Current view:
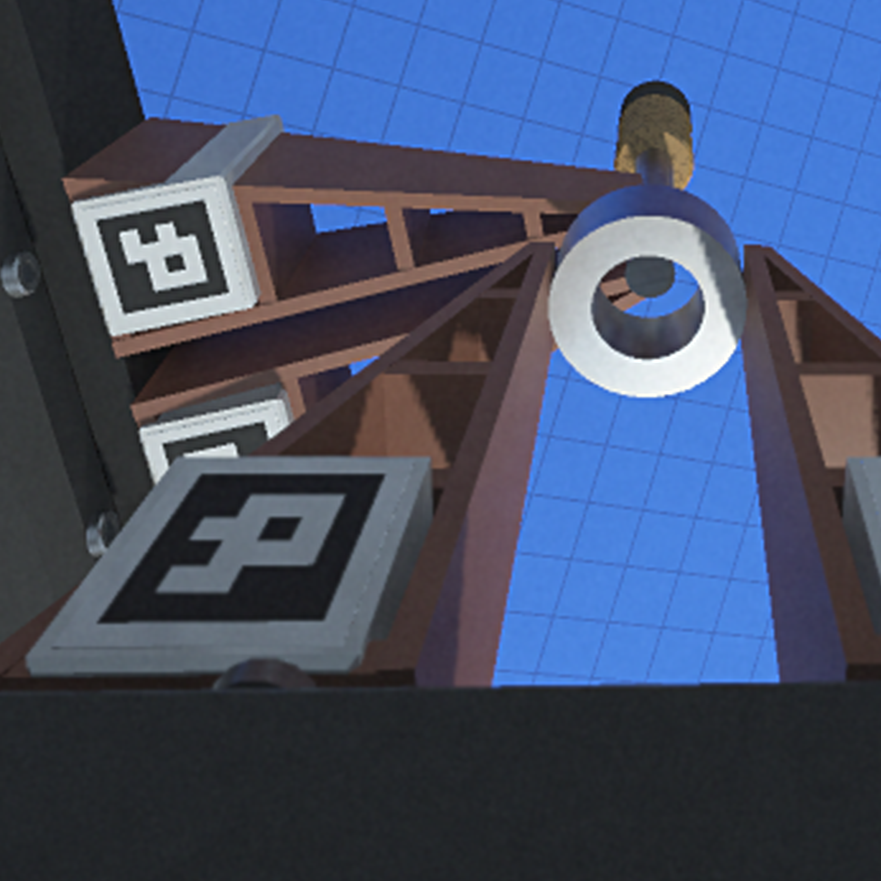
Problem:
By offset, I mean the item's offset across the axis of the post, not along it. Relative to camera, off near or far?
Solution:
Near
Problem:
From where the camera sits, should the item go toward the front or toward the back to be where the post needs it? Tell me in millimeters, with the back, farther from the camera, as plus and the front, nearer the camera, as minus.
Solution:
+2.1 mm
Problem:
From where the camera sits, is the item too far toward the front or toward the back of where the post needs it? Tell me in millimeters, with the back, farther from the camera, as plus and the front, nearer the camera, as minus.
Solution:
-2.1 mm
